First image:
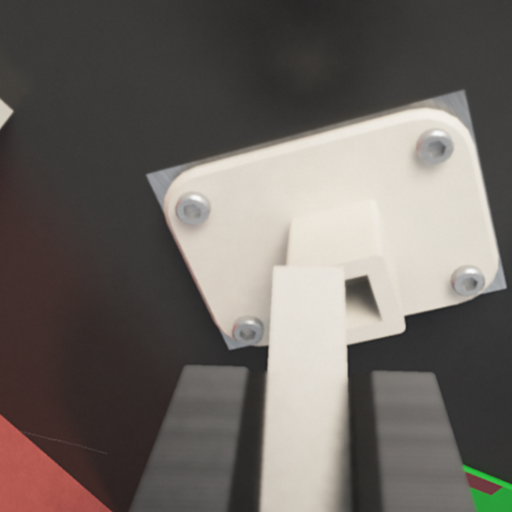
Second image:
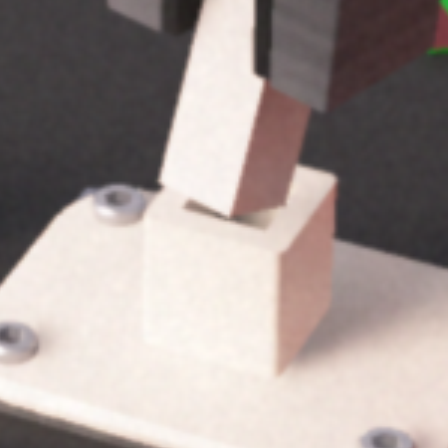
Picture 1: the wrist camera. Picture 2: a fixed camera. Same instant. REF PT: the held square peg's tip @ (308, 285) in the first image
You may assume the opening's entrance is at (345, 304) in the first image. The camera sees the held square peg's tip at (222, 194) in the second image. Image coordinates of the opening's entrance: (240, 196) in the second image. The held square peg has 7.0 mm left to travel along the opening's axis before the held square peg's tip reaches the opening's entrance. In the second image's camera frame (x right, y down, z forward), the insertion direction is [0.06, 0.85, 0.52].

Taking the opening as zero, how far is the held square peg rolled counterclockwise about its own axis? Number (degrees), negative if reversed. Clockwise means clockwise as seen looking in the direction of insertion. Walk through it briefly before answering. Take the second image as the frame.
Across its tip, its midline runs from (188, 177) to (257, 211)
Matched to the opening, that would run from (180, 179) to (264, 209)
So it's rolled about 18° clockwise
Answer: -18
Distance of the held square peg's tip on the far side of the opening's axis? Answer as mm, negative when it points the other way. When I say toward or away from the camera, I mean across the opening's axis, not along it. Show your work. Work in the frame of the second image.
The second image: tip at (222, 194), opening at (240, 196)
The first image: tip at (308, 285), opening at (345, 304)
Let g be the gap along the axis, d the offset away from the second image's camera, and s the offset to the right in the second image
s ≈ -1.6 mm
In the second image it looks 0.1 mm out along the axis: 0.82 g + 0.57 d = 0.1
In the first image it looks -4.5 mm across the axis (right is positive): 0.58 d - 0.81 s = -4.5
Solving: g = 7.1 mm, d = -10.0 mm
Answer: -10.0
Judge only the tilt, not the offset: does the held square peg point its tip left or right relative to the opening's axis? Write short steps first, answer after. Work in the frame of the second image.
Tip at (222, 194)
10 mm back along its center line: (248, 90)
If it were straight, that would be at (225, 101)
The difference has a component of 23.2 px right
At about 11.4 px/mm, that's 23.2 / 11.4 = 2.0 mm
Its tail end leans asin(2.0 / 10) = 12° that way, so its tip points left
Answer: Left
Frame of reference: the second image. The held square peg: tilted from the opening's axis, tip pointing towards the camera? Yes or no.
Yes
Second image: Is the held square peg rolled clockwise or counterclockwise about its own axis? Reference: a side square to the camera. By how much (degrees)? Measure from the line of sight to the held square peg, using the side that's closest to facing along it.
35 degrees clockwise
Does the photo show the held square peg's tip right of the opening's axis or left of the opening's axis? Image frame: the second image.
Left
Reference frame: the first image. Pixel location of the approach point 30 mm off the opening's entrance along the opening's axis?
(353, 508)
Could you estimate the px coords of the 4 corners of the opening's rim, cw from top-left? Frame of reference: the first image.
(307, 288), (367, 274), (383, 321), (325, 334)
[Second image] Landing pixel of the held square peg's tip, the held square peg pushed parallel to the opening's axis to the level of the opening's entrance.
(220, 258)
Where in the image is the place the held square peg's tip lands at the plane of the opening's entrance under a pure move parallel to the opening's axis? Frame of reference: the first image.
(309, 251)
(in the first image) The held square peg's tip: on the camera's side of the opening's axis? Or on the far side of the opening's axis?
Camera's side
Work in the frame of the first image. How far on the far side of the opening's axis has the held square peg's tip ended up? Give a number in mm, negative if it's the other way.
-8.9
